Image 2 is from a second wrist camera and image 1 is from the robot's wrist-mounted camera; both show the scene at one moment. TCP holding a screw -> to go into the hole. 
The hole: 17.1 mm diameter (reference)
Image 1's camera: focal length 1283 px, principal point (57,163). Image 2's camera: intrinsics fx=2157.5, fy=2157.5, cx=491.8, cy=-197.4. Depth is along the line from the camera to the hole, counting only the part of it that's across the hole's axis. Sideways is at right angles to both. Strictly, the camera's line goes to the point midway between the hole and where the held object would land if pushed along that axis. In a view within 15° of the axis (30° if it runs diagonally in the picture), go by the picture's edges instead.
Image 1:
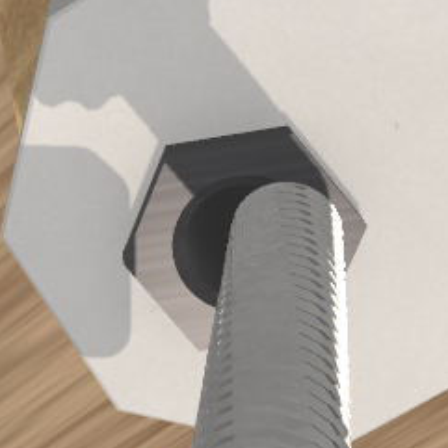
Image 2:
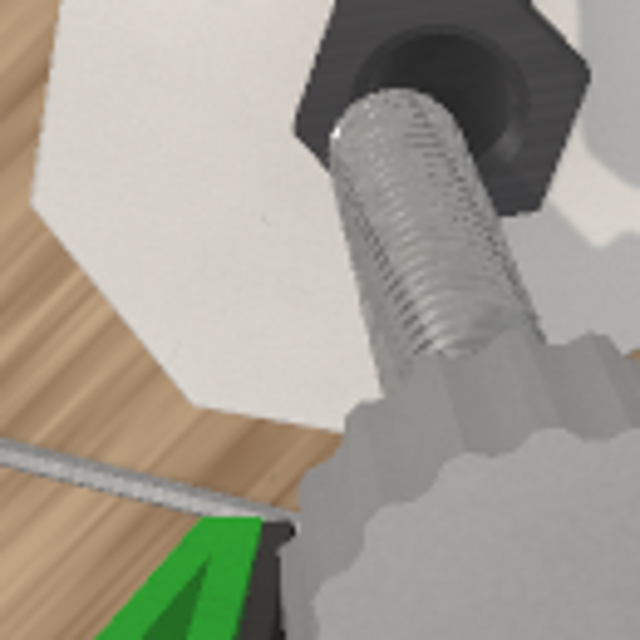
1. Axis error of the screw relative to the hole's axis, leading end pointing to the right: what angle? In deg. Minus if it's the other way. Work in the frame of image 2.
-9

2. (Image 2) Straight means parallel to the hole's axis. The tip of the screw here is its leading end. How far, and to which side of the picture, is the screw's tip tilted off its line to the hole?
9° to the left

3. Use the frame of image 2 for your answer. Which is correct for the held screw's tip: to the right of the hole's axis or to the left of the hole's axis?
Left

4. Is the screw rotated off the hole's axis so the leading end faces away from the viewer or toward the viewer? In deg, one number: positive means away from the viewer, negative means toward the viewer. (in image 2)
6

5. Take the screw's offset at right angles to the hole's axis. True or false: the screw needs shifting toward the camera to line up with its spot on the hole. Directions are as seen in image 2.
True

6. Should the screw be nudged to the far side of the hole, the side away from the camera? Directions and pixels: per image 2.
No
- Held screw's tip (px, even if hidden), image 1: (286,231)
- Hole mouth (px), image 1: (244,245)
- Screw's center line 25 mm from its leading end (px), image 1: (280,309)
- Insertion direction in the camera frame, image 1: [0.02, -0.26, 0.97]
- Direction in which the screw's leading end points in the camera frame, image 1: [0.19, -0.34, 0.92]
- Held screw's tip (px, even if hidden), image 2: (394,150)
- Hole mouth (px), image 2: (440,107)
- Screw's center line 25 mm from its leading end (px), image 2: (422,236)
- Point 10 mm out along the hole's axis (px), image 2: (437,145)
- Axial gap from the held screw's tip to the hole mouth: 4 mm
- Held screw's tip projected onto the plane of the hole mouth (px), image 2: (396,135)
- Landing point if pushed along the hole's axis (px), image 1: (282,222)

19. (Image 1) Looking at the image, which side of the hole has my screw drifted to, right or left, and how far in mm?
Right, 6 mm

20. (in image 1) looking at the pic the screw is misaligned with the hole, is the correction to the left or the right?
to the left

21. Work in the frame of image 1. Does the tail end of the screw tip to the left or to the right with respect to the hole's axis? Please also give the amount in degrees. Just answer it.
Left, 11°

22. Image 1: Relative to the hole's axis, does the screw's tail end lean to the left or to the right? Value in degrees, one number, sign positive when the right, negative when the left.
-11
